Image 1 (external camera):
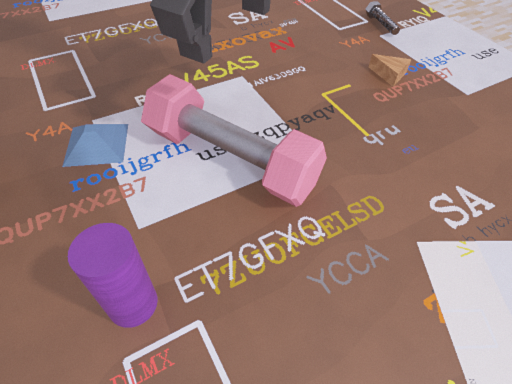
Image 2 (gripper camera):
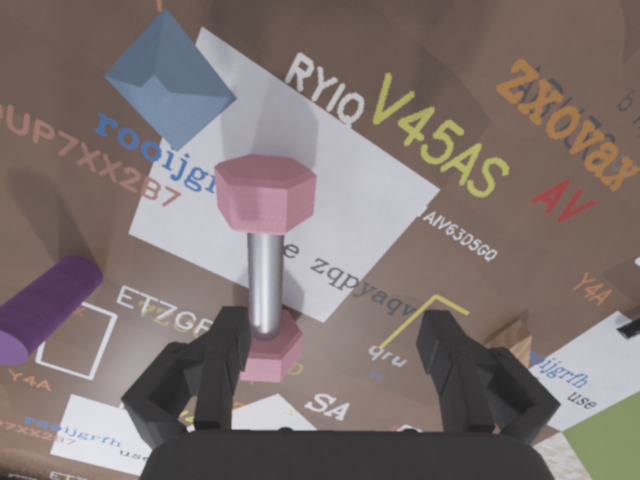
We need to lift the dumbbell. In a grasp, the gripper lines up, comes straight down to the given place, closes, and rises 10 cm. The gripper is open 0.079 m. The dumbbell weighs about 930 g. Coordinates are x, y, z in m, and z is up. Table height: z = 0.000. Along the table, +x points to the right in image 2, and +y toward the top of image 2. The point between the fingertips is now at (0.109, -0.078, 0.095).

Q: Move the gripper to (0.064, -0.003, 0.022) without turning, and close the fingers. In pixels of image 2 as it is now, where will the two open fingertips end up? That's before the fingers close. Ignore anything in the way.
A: (177, 125) and (322, 129)

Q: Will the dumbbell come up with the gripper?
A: No

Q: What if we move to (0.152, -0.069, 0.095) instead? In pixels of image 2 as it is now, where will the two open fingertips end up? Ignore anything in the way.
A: (342, 310) and (516, 314)

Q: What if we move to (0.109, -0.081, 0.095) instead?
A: (250, 329) and (418, 332)
